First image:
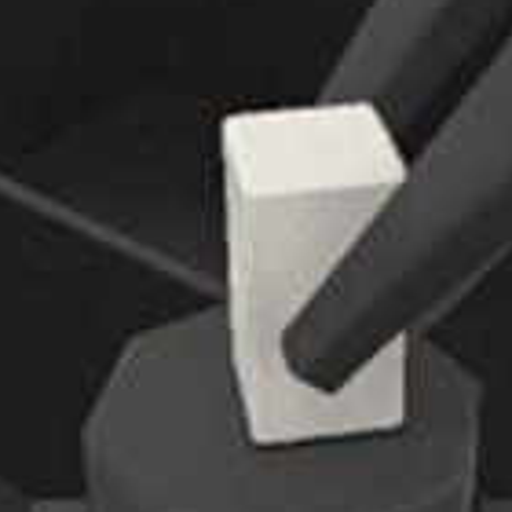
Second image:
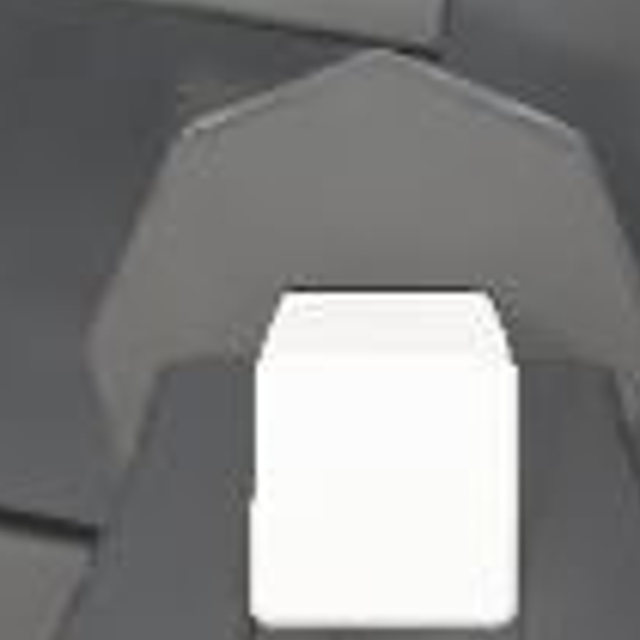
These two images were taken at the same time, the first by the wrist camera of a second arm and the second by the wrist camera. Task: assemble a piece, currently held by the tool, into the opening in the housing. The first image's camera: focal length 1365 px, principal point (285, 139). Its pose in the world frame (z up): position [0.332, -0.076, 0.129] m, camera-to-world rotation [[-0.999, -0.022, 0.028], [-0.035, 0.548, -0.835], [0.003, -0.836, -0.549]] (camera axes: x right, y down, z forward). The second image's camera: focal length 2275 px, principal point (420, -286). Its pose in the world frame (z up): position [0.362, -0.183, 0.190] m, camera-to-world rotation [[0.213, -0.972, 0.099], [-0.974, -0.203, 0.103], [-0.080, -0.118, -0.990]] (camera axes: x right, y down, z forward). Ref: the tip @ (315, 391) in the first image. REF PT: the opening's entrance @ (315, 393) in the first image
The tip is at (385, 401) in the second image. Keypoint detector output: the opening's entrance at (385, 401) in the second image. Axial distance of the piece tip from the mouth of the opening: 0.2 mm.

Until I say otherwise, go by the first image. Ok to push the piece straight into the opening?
Yes. It's lined up and straight, so guide it straight in.
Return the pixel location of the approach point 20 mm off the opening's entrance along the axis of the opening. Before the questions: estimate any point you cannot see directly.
(315, 218)
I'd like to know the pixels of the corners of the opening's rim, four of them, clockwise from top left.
(230, 356), (372, 340), (408, 433), (251, 452)
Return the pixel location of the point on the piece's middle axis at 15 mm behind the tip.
(314, 262)
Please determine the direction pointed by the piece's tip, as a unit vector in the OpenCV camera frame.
[0.02, 0.88, 0.47]
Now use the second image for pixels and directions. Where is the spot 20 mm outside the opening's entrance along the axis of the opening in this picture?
(384, 465)
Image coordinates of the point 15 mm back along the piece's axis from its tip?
(385, 445)
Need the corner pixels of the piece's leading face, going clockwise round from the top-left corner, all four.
(288, 299), (484, 301), (483, 503), (285, 502)
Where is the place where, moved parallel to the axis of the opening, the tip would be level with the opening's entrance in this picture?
(385, 400)
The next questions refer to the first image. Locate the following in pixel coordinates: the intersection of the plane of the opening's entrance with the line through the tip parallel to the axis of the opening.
(315, 393)
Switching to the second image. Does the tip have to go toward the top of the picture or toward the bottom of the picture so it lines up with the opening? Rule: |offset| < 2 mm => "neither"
neither
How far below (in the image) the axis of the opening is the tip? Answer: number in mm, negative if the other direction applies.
-0.1
